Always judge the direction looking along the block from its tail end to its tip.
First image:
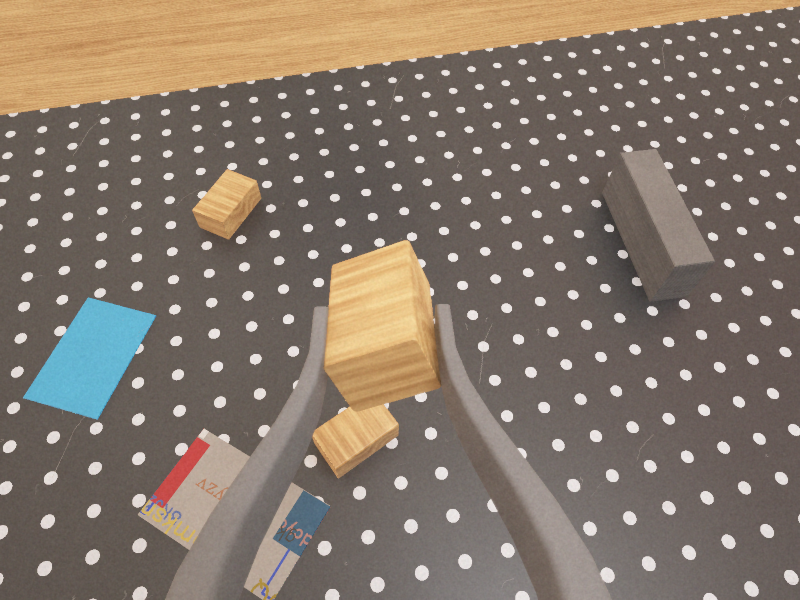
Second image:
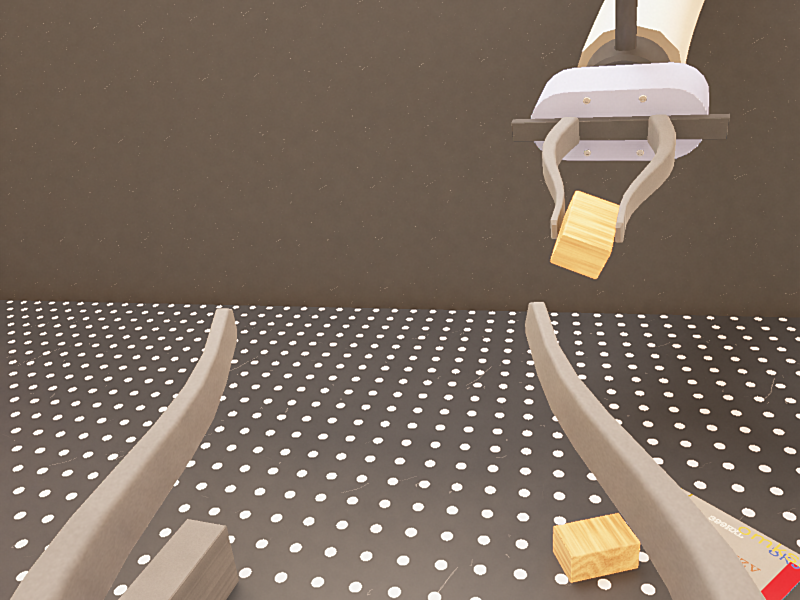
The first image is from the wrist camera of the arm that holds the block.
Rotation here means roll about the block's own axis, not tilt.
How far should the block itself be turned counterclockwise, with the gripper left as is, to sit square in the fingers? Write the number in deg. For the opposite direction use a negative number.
-22

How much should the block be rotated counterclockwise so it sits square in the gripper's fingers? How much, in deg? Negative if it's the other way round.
-22
